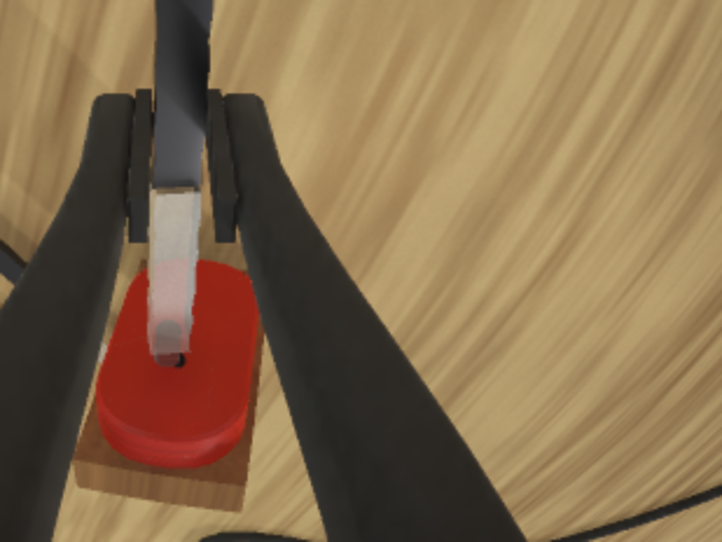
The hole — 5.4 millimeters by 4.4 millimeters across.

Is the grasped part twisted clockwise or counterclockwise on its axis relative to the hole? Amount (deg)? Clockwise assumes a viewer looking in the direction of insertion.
Can't tell exactly from this view: probably between 0 degrees and 30 degrees counterclockwise. A closer look or another angle would help.

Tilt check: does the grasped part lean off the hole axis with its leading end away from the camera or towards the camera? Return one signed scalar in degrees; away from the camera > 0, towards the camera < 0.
3

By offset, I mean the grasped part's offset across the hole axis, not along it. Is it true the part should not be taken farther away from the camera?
No

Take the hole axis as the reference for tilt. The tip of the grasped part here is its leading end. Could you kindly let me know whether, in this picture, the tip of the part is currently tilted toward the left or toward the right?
The tip is tilted toward the left.
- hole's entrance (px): (171, 360)
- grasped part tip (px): (166, 363)
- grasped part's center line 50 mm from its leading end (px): (177, 148)
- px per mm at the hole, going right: 5.2
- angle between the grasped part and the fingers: 87 degrees

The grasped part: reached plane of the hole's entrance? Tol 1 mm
yes
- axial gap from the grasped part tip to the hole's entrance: 0.2 mm
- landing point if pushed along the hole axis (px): (166, 364)
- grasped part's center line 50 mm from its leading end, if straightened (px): (167, 137)
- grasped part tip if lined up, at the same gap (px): (171, 359)
